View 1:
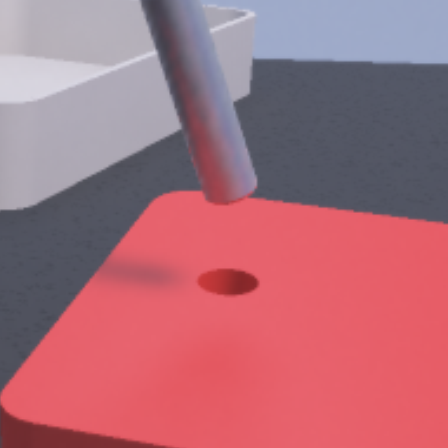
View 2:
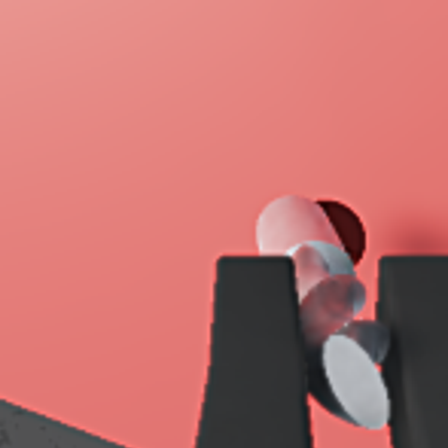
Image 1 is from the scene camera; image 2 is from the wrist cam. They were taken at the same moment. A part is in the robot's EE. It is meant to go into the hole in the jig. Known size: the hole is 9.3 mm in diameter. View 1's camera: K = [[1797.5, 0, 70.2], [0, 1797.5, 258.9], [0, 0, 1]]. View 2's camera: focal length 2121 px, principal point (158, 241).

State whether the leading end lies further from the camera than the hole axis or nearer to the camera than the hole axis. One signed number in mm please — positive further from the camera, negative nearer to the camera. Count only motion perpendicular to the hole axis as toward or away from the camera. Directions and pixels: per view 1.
-3.4
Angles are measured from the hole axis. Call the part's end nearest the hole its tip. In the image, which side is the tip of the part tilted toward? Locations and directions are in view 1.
Right
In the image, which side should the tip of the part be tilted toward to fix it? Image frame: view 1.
Left
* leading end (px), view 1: (232, 194)
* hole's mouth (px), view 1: (228, 282)
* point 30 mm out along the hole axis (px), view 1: (235, 93)
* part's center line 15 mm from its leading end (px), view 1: (202, 101)
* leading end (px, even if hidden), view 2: (292, 230)
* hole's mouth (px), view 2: (327, 239)
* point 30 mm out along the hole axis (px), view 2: (256, 285)
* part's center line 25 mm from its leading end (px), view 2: (308, 269)
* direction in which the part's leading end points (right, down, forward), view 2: [0.00, -0.15, 0.99]
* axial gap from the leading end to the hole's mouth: 15.7 mm
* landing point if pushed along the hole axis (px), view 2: (327, 209)
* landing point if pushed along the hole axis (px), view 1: (228, 291)
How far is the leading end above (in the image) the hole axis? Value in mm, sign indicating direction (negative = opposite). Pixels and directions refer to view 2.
3.4
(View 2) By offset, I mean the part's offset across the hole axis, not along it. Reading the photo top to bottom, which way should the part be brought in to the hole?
Toward the bottom
